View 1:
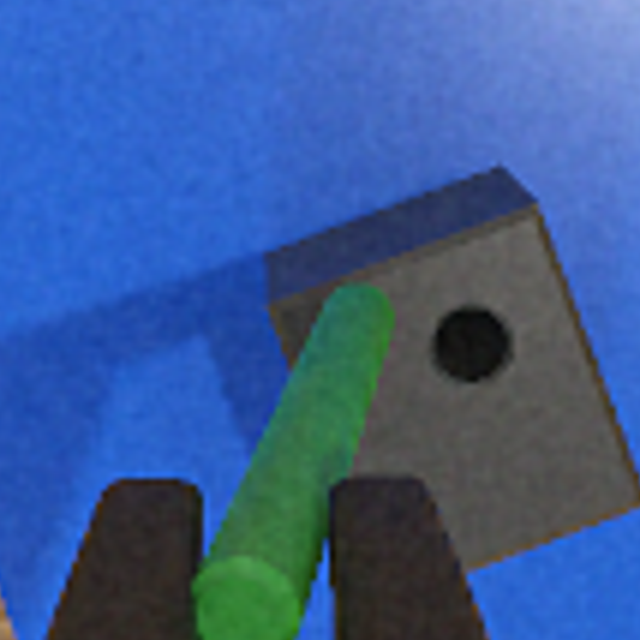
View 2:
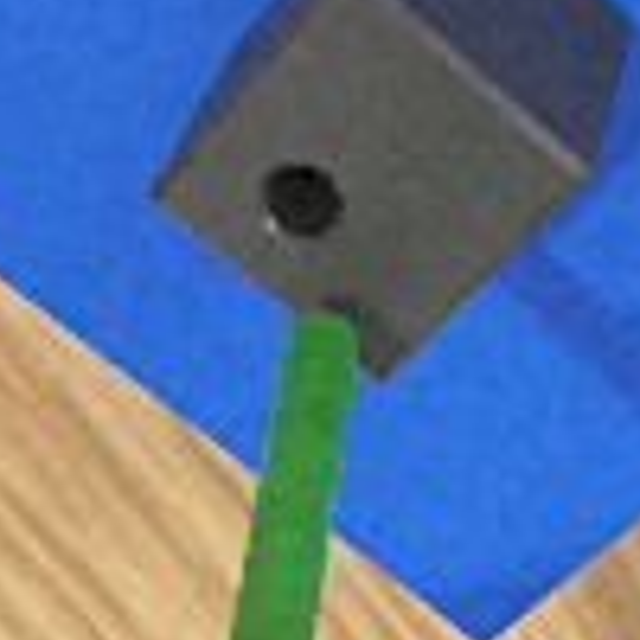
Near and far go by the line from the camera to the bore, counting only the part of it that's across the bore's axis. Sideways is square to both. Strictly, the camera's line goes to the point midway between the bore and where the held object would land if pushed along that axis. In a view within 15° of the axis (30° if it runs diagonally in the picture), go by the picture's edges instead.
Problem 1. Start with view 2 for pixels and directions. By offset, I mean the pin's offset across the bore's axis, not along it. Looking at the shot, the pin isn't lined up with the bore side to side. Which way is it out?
Right
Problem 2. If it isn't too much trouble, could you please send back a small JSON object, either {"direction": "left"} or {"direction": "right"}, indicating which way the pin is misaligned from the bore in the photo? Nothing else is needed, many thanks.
{"direction": "right"}
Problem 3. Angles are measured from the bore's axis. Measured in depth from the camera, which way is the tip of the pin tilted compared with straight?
Toward the camera
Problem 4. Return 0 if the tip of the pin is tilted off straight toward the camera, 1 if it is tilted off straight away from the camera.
0
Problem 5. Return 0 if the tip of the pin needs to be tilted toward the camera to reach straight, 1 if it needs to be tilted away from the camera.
1
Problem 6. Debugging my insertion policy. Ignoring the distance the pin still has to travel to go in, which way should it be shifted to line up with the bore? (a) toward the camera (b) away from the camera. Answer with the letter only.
a
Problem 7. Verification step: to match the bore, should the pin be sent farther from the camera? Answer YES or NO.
NO
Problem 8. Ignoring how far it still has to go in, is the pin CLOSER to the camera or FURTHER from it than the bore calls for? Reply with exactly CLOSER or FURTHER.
FURTHER
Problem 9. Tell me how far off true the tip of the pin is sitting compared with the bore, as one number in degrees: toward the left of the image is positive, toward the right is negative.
8°
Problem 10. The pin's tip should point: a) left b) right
b
